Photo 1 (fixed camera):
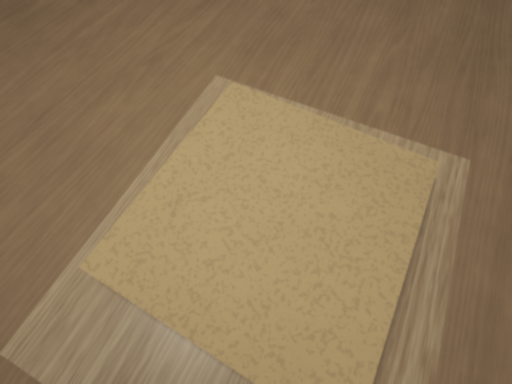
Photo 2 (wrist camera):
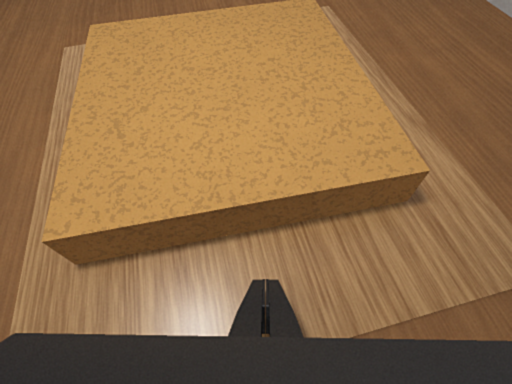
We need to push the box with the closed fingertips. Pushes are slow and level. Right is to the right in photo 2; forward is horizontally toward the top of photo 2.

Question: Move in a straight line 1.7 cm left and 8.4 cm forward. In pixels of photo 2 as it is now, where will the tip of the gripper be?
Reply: (238, 165)

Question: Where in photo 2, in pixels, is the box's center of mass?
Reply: (223, 98)

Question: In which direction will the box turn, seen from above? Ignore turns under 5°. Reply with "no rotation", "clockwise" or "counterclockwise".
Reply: no rotation
